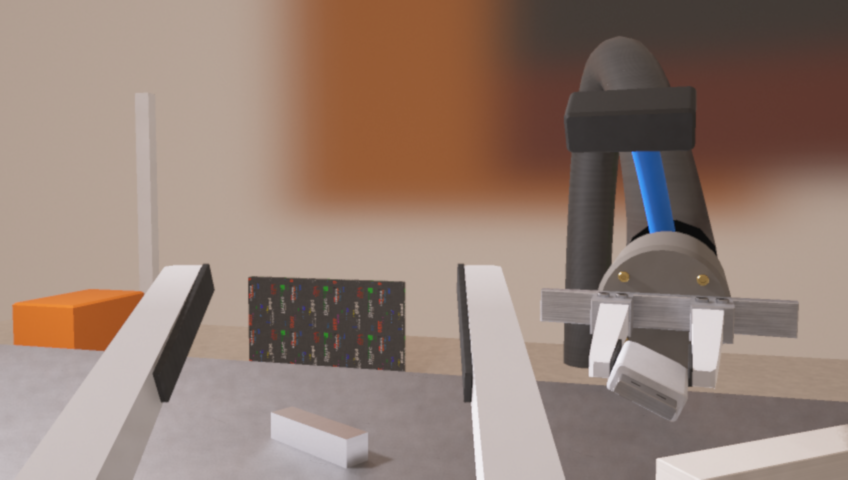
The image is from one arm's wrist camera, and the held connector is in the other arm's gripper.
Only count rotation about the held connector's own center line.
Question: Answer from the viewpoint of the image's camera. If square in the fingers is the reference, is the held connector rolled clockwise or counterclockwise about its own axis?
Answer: Clockwise

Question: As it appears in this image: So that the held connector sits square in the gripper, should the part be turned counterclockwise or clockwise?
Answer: Counterclockwise

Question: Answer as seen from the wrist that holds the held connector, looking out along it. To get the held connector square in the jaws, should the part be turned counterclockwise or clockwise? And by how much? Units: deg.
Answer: Clockwise, 23°
